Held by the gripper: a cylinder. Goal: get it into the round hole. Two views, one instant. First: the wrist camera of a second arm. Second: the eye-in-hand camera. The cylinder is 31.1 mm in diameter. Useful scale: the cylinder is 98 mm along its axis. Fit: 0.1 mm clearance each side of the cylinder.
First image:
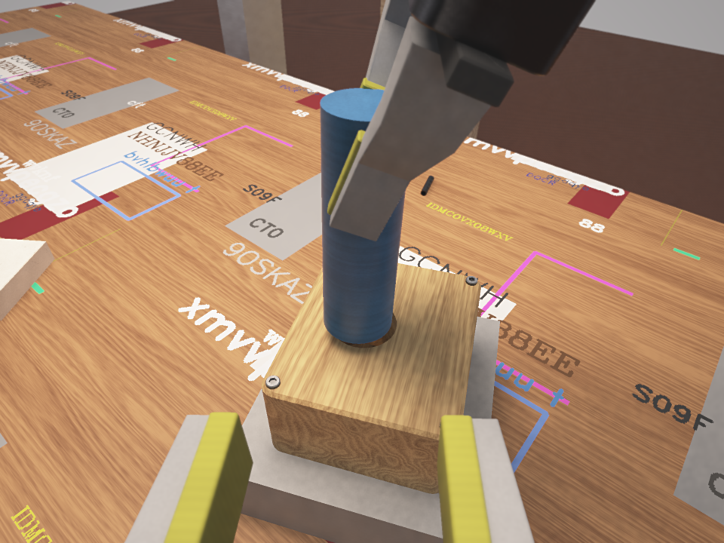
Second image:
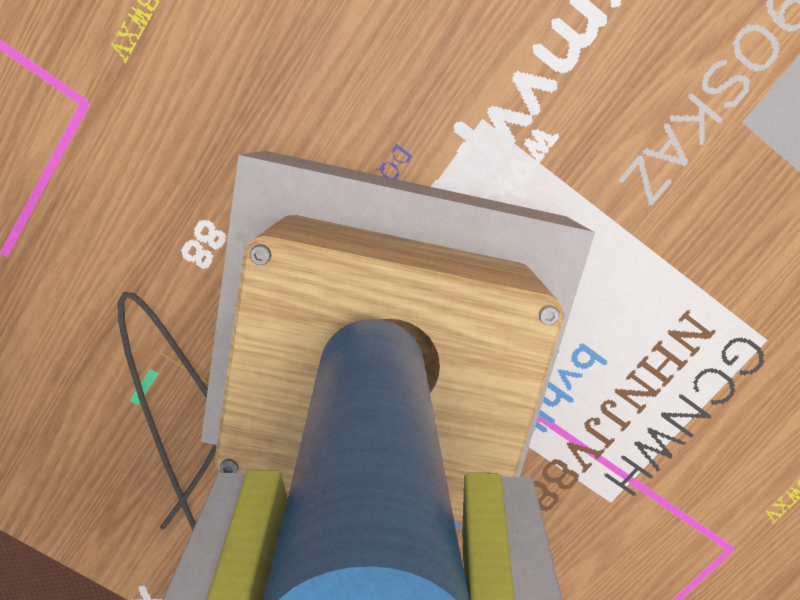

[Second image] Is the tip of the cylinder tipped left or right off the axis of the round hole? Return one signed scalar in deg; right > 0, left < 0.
-3
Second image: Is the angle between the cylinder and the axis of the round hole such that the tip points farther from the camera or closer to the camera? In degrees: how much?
Closer, 1 degree
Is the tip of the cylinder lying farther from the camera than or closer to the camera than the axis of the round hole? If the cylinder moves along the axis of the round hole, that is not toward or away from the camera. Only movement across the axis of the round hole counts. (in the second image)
Closer
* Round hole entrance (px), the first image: (363, 322)
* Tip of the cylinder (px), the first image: (357, 318)
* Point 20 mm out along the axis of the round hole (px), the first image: (364, 291)
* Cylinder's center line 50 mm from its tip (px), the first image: (361, 226)
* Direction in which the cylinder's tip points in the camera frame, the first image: [-0.04, 0.78, 0.62]
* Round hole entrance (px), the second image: (389, 366)
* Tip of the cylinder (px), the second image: (372, 368)
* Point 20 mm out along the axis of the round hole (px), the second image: (387, 394)
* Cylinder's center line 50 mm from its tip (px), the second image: (370, 462)
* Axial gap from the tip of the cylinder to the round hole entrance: 7 mm
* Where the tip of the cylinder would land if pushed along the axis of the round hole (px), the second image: (373, 358)
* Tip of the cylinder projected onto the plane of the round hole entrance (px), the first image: (357, 329)
